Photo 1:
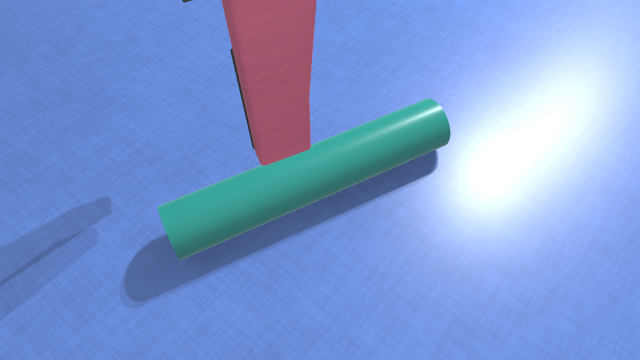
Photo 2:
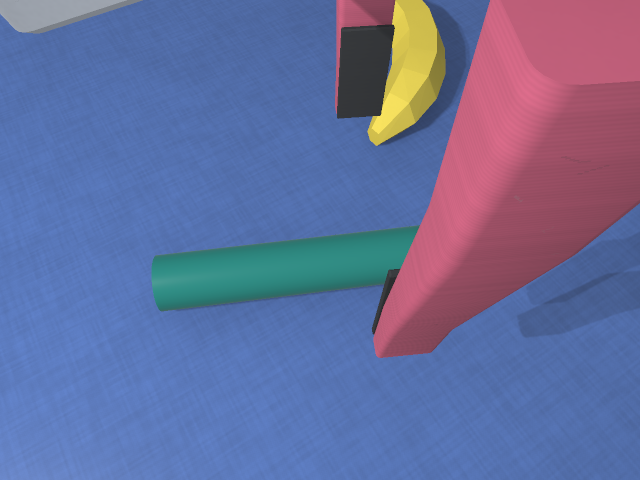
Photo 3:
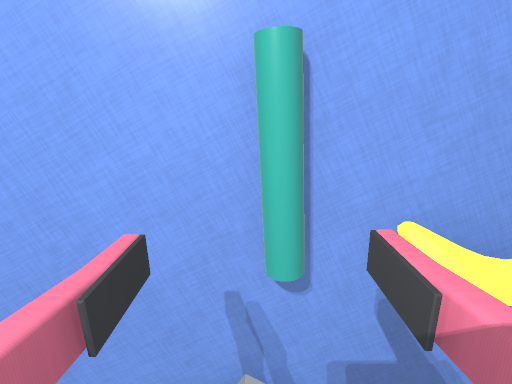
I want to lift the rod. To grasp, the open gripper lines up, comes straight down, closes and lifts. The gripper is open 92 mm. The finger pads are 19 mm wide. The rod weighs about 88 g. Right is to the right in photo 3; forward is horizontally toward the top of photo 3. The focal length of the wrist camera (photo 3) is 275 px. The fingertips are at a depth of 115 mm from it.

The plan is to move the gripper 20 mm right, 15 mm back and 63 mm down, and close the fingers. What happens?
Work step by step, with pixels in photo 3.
Open fingertips: (217, 228) and (358, 225)
Their height above the table: 25 mm
Way in: clear.
The fingers overlap it by 4 mm from their tips.
They meet a corner or a slope.
That's too steep for friction to hold.
Answer: It slips out of the fingers as they lift.

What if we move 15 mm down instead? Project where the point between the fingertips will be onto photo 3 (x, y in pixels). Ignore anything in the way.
(257, 236)

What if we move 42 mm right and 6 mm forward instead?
(359, 239)

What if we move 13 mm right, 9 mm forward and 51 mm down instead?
(279, 196)

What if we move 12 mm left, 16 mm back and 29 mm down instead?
(234, 253)
